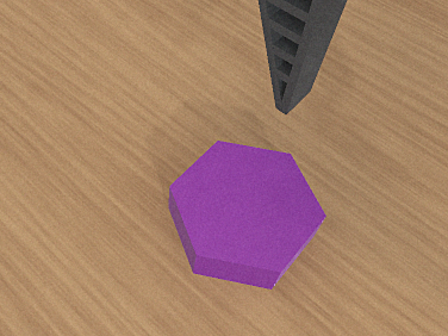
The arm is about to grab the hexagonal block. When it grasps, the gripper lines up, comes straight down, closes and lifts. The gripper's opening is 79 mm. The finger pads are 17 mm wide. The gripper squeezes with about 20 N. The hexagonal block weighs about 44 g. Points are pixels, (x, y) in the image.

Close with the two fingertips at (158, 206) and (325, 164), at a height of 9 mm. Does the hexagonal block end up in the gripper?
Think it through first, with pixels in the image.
Way in: clear.
The fingers overlap it by 9 mm from their tips.
Width at the pads: 55 mm
Once gripped, the pads press on it head-on.
Weight: about 44 g
Center of mass: (243, 211), 12 mm horizontally from the middle of where it's gripped
The pads can hold that.
Answer: Yes
